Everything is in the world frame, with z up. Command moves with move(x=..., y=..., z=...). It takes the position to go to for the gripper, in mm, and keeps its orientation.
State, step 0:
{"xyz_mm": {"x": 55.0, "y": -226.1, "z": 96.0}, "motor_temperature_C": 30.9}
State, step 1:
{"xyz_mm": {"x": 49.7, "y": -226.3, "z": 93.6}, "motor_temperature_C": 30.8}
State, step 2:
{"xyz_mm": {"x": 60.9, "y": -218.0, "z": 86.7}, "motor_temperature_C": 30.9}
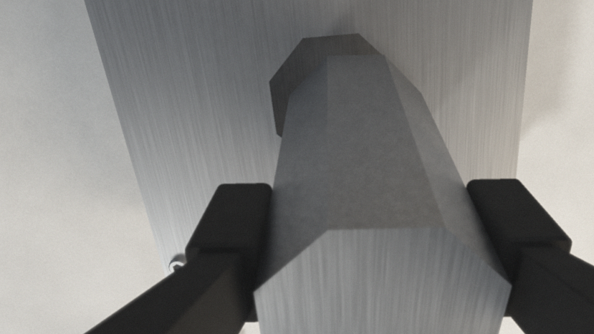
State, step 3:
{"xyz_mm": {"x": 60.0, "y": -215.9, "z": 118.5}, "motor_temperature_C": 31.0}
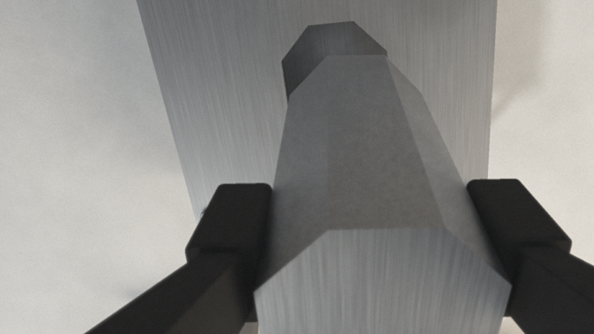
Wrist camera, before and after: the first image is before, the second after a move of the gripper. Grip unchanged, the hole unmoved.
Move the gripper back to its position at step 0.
move(x=55.0, y=-226.1, z=96.0)
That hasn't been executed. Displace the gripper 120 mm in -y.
move(x=60.0, y=-335.9, z=118.5)
